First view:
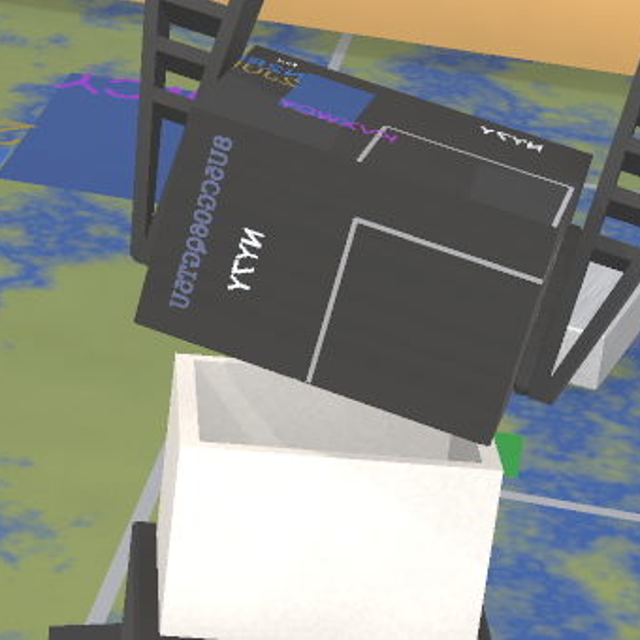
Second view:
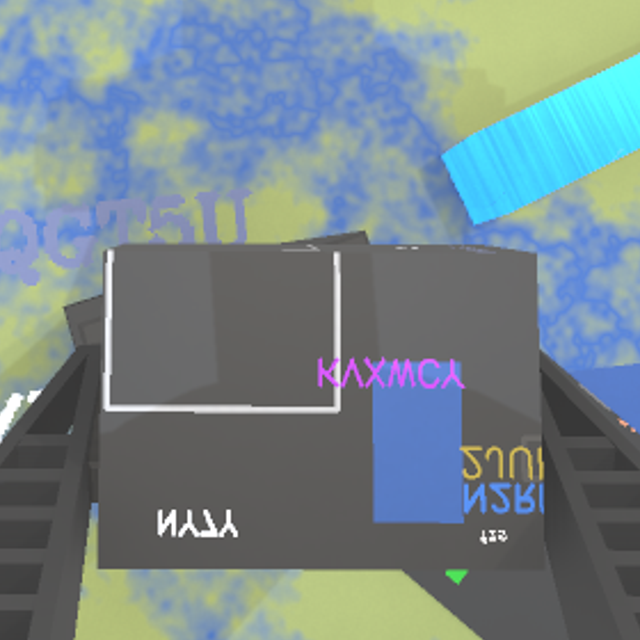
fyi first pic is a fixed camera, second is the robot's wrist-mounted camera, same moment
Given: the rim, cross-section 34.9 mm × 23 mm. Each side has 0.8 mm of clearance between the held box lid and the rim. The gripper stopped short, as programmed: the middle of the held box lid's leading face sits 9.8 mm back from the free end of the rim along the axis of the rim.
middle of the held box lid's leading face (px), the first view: (336, 341)
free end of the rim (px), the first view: (333, 409)
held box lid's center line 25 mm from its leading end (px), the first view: (398, 131)
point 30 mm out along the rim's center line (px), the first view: (366, 159)
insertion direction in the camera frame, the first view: [-0.09, 0.93, 0.35]
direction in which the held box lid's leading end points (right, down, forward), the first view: [-0.24, 0.91, 0.33]
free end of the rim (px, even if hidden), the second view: (289, 397)
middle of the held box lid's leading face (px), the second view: (305, 373)
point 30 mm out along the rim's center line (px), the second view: (346, 425)
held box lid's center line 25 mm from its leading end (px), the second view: (320, 408)
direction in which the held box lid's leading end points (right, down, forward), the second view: [-0.01, 0.15, 0.99]
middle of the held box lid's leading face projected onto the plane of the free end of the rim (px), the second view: (289, 367)
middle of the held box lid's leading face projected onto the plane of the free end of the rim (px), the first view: (326, 422)
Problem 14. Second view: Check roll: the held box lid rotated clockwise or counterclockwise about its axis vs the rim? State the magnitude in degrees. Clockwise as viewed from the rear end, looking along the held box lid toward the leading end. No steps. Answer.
clockwise, 17.7°
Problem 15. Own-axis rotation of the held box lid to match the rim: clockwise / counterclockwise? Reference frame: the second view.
counterclockwise
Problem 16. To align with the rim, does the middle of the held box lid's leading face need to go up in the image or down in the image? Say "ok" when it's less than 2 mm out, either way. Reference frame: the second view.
down
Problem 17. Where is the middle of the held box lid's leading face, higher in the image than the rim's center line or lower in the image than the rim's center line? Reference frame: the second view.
higher
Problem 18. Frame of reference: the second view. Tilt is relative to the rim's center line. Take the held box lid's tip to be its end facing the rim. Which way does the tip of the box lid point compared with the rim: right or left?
Right
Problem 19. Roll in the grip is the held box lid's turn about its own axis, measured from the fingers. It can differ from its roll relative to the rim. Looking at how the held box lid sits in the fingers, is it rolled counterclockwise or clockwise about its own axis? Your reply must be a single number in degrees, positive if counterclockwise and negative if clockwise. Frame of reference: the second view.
0.0
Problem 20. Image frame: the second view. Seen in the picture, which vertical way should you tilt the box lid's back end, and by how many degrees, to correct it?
Up, 3.0°
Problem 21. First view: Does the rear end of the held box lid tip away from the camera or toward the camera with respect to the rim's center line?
away
